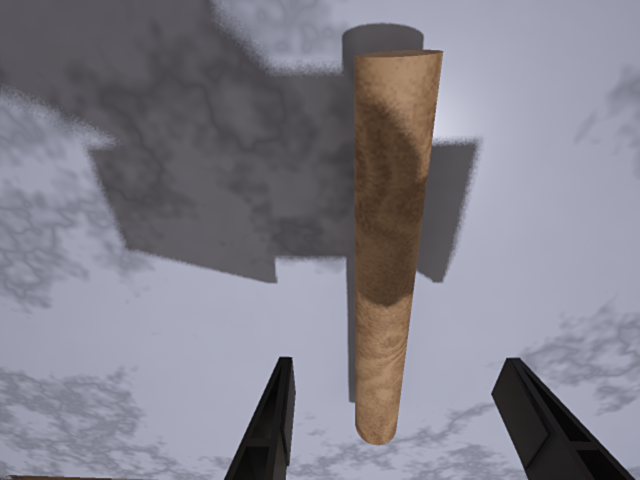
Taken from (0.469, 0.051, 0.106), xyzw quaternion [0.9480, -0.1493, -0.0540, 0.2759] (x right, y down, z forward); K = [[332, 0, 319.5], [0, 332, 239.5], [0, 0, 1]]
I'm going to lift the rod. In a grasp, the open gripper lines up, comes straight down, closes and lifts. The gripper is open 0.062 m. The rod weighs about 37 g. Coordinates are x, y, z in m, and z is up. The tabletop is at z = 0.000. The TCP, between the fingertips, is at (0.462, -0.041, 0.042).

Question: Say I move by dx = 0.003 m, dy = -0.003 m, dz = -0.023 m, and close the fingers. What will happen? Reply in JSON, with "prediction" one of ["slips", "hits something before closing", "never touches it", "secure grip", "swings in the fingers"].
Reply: {"prediction": "slips"}
